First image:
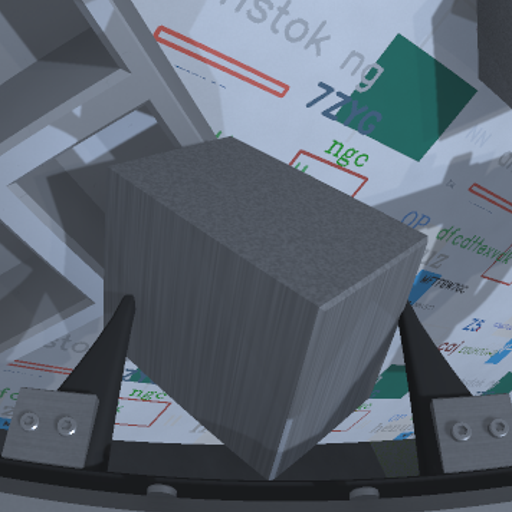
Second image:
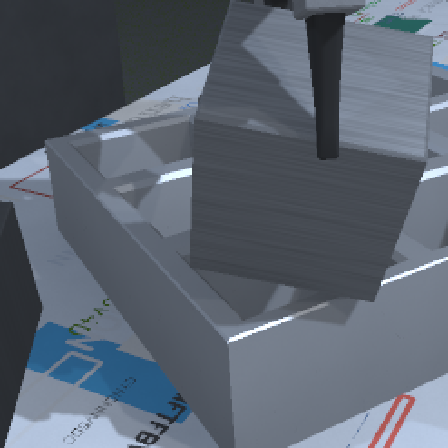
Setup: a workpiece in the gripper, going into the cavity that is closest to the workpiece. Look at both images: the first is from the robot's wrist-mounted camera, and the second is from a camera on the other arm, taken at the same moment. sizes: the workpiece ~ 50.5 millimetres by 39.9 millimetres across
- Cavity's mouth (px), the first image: x=129, y=208
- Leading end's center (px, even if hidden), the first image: x=164, y=234
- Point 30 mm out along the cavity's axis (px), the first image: x=148, y=287
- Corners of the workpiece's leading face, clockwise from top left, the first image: x=108, y=167, x=226, y=138, x=206, y=283, x=104, y=329
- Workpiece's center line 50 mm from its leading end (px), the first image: x=308, y=335
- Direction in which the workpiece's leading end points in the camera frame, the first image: [-0.73, -0.40, 0.56]
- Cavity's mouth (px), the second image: x=288, y=254
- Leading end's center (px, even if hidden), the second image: x=292, y=226
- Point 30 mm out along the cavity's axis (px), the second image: x=285, y=162
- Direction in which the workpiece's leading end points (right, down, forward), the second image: [-0.10, 0.64, 0.76]
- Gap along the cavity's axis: 13.4 mm
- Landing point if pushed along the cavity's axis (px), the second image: x=293, y=266
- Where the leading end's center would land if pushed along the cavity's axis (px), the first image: x=155, y=202
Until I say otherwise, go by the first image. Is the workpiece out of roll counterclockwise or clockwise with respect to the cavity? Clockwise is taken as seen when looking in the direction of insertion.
Clockwise
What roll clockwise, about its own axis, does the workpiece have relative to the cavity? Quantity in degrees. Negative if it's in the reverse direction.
39
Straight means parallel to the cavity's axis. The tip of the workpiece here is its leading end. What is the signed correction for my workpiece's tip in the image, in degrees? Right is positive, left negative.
29°
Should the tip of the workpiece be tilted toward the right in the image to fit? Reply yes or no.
yes
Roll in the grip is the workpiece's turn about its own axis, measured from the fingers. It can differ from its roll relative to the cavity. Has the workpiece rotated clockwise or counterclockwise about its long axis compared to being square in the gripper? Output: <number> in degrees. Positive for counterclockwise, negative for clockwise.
-13
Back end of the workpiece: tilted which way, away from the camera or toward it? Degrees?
Toward the camera, 3°
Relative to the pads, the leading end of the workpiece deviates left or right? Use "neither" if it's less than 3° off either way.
Left
